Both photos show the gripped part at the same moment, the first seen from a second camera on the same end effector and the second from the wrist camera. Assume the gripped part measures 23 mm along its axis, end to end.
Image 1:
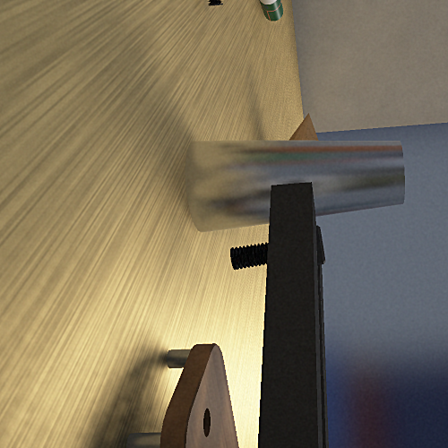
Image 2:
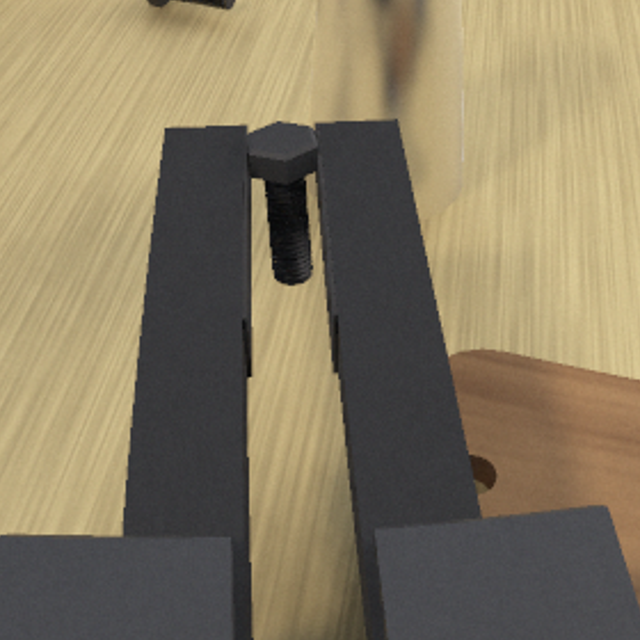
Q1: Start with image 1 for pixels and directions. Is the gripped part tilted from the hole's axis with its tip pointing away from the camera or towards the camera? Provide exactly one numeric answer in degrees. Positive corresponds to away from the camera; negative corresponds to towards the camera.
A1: -1

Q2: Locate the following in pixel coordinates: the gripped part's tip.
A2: x=232, y=258

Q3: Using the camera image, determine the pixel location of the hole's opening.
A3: x=207, y=422

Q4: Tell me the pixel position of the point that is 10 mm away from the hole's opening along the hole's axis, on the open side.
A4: x=247, y=421

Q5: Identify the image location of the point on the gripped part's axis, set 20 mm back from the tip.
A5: x=310, y=246

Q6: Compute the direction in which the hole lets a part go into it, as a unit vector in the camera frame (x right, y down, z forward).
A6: [-0.99, 0.06, 0.09]

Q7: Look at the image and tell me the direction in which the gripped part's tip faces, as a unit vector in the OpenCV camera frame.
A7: [-0.99, 0.16, 0.05]

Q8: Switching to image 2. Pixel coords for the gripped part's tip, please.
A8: x=293, y=274

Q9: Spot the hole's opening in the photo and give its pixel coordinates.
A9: x=471, y=474

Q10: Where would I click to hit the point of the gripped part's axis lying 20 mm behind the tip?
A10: x=282, y=157

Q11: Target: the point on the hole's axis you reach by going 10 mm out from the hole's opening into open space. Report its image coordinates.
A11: x=478, y=427

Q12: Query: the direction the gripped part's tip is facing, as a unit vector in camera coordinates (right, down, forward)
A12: [0.02, 0.90, 0.43]

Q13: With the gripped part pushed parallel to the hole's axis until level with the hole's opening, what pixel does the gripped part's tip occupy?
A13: x=294, y=309

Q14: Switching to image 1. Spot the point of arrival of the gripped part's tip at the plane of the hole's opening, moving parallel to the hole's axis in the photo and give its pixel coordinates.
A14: x=204, y=260
